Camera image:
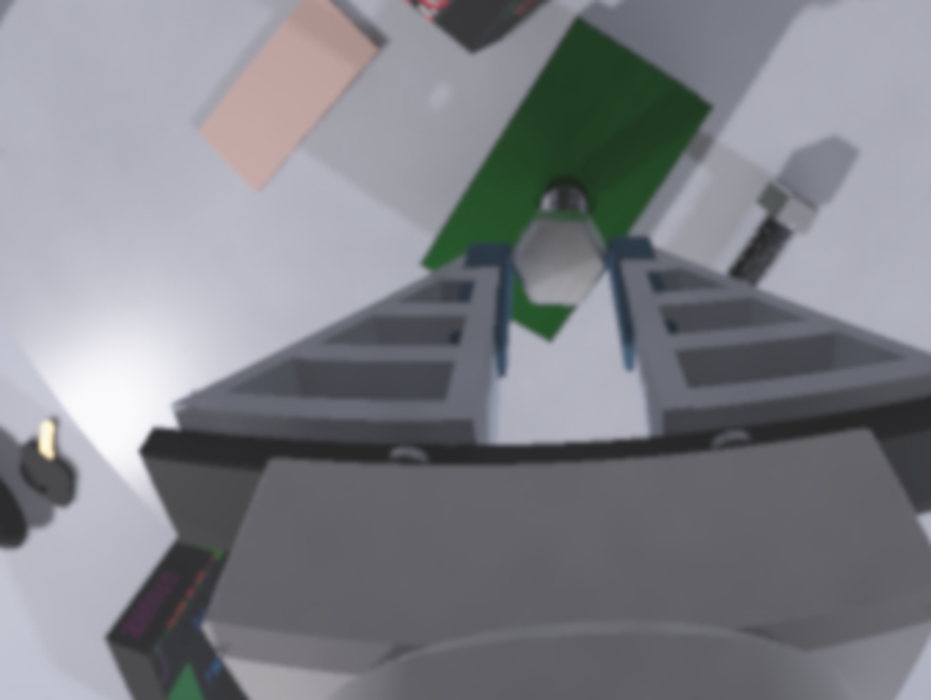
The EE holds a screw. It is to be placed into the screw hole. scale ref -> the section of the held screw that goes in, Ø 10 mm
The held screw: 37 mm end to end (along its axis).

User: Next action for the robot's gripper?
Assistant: It's lined up and straight, so slide it straight in.
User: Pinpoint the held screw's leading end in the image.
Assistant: (564,207)
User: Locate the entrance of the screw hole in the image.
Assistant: (565,198)
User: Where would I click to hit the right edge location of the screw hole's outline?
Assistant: (588,200)
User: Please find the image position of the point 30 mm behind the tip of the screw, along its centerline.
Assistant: (560,252)
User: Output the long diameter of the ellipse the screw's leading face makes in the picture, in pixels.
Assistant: 43 px
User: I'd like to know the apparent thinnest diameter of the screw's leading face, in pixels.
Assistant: 41 px
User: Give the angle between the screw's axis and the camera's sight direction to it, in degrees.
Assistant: 16 degrees
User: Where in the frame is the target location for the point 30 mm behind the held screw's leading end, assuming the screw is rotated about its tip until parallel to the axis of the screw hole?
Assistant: (560,252)
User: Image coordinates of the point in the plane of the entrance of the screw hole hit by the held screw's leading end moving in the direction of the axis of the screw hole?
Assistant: (565,198)
